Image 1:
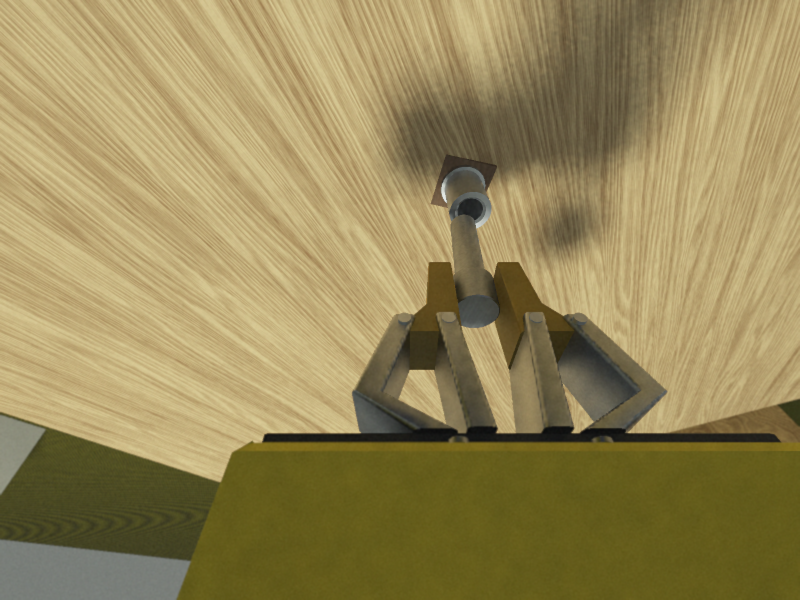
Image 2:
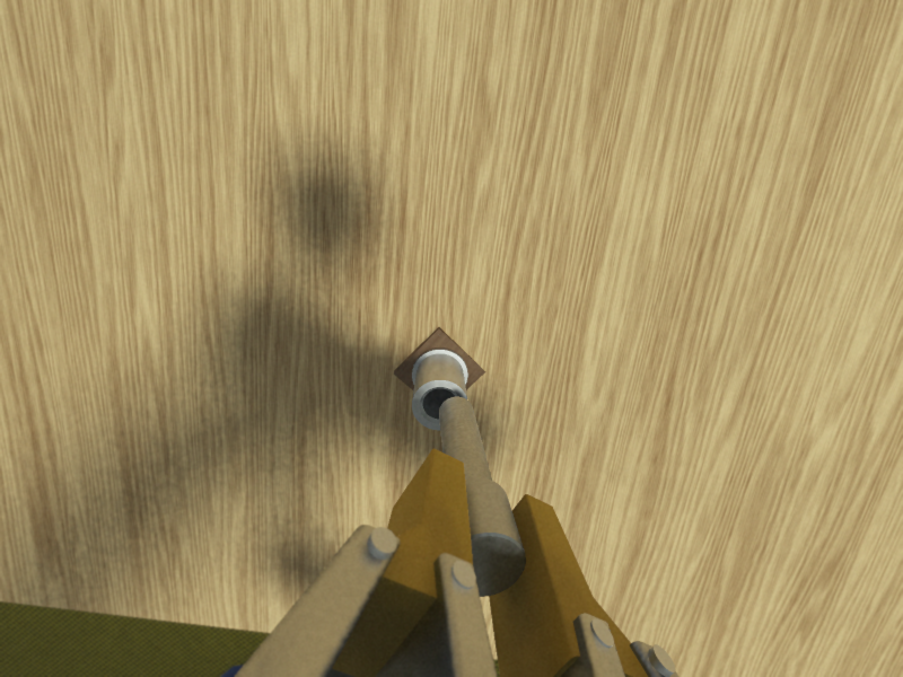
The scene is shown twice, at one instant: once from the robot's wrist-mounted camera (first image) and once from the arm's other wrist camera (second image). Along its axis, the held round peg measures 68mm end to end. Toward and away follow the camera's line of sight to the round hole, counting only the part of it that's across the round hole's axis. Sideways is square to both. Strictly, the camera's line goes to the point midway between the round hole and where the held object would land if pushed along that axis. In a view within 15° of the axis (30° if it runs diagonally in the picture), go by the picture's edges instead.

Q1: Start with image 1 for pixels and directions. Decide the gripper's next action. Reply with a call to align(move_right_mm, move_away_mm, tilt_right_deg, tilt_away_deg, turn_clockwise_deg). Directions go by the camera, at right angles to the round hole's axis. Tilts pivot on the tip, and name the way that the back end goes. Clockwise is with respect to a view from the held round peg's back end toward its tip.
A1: align(6.1, -2.4, 3, 0, 0)
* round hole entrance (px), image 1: (470, 211)
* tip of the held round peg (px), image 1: (462, 225)
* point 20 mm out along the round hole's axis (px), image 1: (476, 230)
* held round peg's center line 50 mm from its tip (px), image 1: (471, 283)
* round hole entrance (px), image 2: (440, 405)
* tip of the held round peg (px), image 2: (456, 412)
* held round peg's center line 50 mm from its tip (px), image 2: (473, 506)
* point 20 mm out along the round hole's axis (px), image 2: (440, 432)
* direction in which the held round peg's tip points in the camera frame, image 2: [-0.09, -0.32, 0.94]
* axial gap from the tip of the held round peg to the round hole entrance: 8 mm
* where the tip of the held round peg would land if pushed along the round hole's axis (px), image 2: (455, 402)
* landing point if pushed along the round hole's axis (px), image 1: (461, 218)
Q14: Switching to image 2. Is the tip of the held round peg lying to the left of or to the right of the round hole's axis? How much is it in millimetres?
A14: right, 7 mm
